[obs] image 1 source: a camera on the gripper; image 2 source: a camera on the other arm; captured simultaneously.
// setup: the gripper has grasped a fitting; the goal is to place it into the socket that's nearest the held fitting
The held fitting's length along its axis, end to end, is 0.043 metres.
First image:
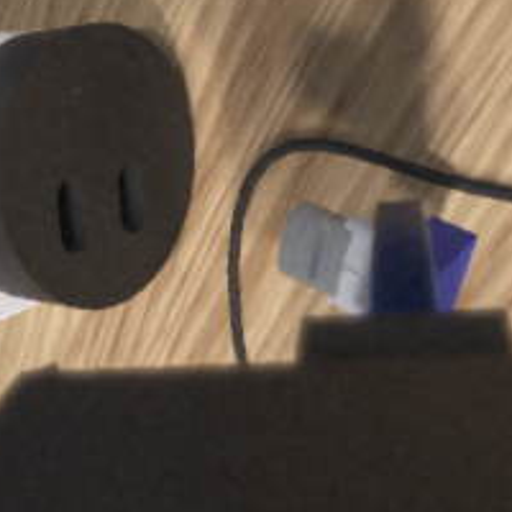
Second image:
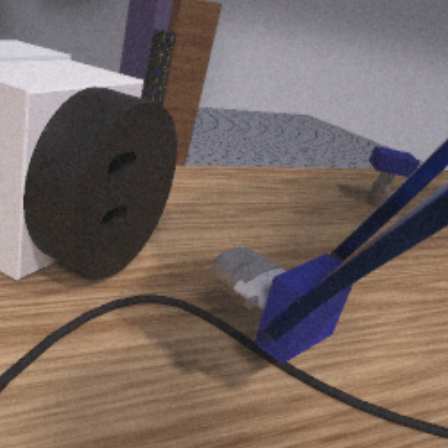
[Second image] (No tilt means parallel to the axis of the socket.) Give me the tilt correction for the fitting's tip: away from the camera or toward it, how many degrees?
Toward the camera, 17°

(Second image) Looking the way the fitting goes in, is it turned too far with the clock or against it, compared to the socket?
Against it

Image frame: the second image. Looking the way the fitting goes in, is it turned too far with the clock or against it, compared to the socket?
Against it

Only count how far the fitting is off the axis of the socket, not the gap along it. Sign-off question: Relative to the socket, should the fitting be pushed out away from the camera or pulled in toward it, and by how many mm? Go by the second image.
Out away from the camera, 7.7 mm

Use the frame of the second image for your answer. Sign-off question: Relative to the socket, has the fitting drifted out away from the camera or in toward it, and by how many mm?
In toward the camera, 7.7 mm

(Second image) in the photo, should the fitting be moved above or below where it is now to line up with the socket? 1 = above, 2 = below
2

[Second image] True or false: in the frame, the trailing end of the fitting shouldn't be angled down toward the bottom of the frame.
True
